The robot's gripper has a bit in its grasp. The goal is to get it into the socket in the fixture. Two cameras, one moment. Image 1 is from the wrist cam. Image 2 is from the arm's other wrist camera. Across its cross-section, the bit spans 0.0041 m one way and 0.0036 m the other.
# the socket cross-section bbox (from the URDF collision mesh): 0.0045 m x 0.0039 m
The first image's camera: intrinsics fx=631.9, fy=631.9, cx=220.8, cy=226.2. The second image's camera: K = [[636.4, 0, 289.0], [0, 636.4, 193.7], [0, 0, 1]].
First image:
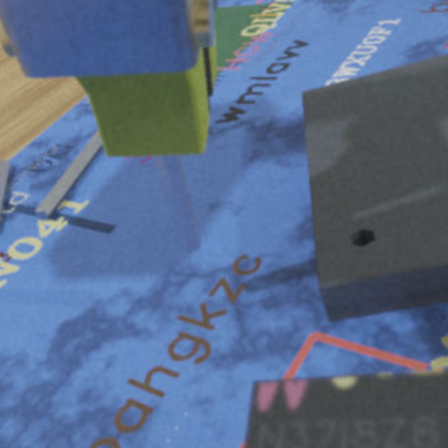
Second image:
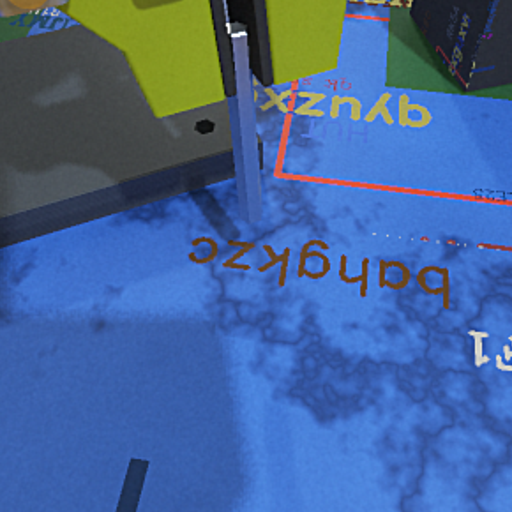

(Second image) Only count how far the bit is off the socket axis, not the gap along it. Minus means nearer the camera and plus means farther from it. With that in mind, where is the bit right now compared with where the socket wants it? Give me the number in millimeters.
-28 mm
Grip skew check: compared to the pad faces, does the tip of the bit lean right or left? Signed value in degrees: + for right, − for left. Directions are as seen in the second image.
-1.2
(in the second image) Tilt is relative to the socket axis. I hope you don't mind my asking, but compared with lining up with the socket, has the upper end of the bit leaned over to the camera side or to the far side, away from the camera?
Far side
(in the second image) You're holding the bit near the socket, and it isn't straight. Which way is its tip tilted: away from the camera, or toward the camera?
toward
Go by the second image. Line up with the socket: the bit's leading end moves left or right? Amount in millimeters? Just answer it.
Left, 7 mm
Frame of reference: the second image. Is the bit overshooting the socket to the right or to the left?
right
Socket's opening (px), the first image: (362, 237)
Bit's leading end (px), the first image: (190, 246)
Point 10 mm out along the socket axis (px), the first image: (351, 191)
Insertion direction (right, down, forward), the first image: [0.31, 0.74, 0.59]
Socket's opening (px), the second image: (204, 126)
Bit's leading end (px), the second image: (251, 216)
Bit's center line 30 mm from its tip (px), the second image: (237, 64)
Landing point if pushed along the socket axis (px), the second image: (252, 233)
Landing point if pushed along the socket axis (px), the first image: (200, 266)
